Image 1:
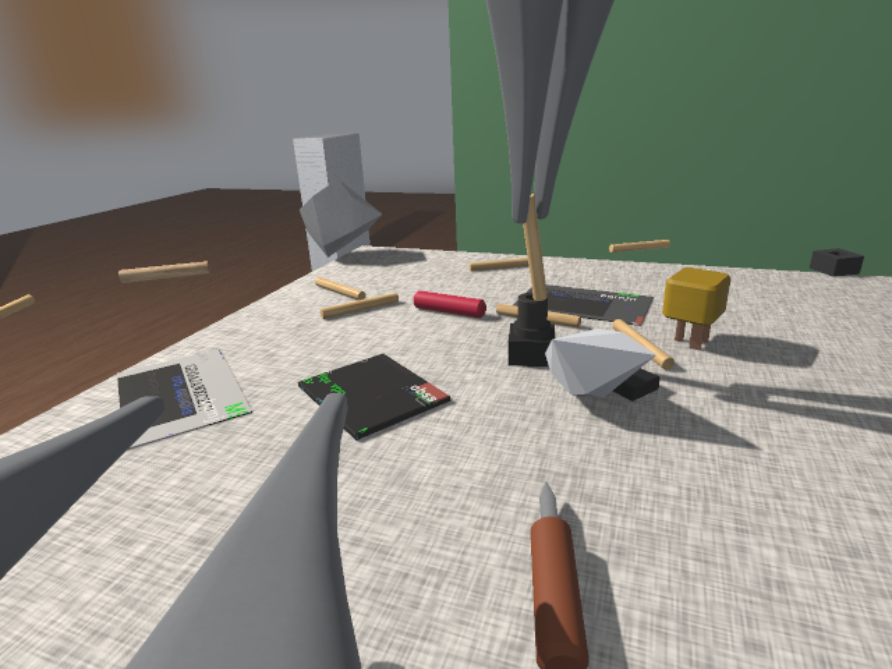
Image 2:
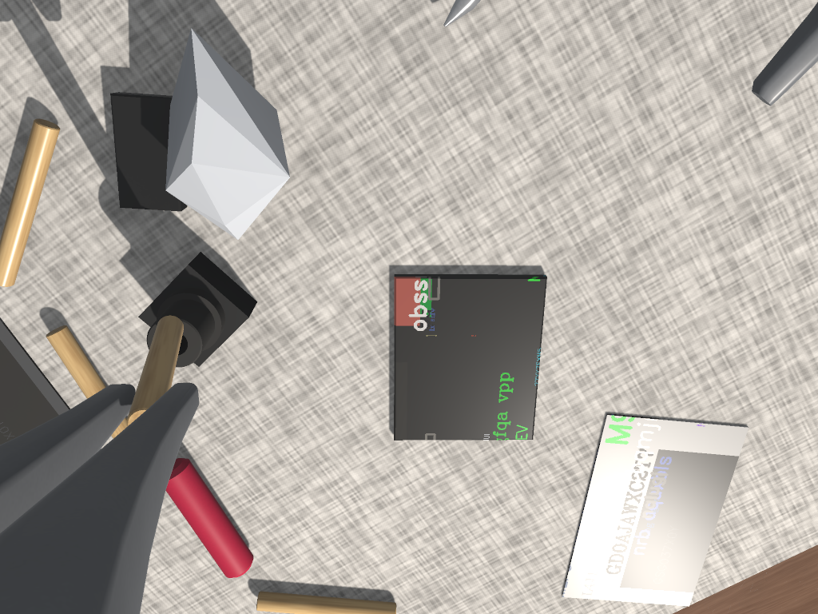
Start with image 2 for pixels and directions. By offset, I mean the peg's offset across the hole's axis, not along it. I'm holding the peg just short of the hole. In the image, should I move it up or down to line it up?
down
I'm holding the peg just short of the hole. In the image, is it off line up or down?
up
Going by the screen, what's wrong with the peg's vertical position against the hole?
It's high
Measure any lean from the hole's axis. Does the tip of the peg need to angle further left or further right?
Further right
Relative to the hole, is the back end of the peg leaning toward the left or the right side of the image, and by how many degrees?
Toward the right side, 11.7 degrees
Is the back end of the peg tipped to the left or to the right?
right
